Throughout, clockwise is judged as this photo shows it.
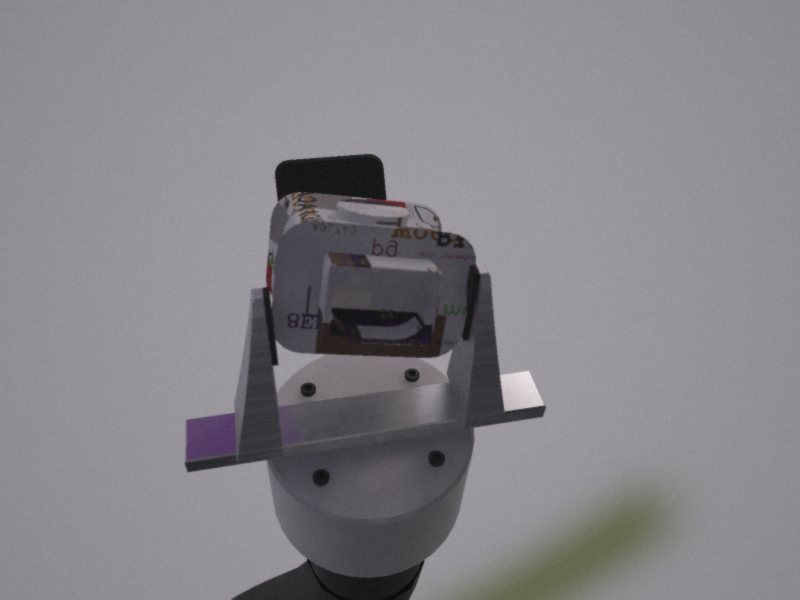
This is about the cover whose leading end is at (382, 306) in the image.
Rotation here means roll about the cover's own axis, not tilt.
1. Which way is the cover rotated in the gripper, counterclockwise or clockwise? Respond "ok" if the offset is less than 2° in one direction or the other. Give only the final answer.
clockwise
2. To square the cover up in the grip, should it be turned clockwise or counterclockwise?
counterclockwise
